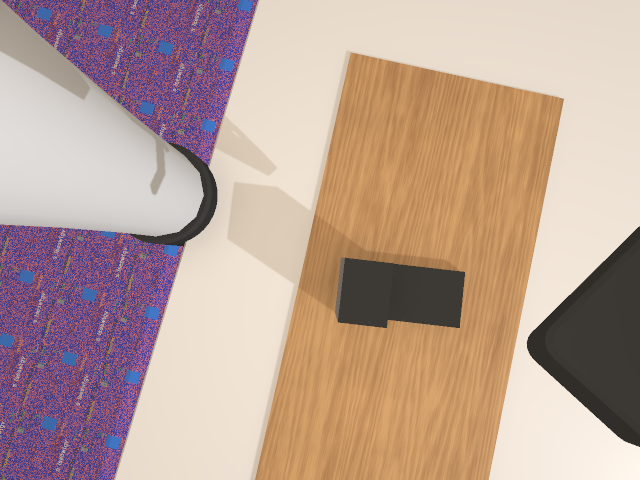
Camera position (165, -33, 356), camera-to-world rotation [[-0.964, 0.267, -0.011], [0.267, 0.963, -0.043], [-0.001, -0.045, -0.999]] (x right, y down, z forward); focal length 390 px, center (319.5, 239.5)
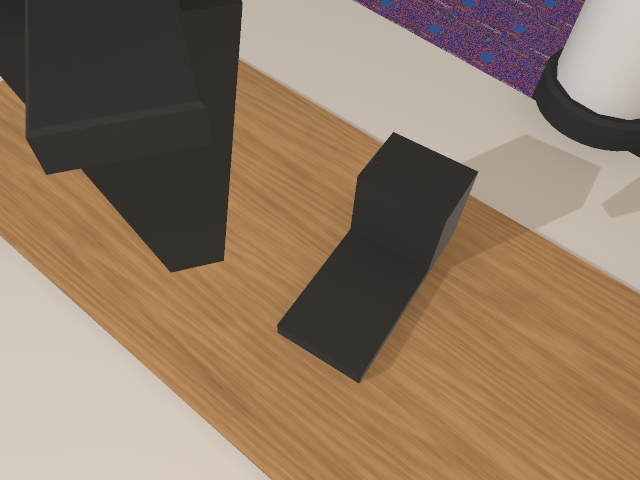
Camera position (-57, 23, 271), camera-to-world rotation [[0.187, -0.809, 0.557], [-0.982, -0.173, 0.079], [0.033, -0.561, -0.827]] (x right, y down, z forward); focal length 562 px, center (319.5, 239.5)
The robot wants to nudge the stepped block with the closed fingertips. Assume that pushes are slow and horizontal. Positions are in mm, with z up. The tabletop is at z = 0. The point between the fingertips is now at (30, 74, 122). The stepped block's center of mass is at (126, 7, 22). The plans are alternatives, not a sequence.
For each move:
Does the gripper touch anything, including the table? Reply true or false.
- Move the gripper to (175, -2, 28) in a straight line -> true
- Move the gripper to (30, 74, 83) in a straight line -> false
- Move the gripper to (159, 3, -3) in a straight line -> true
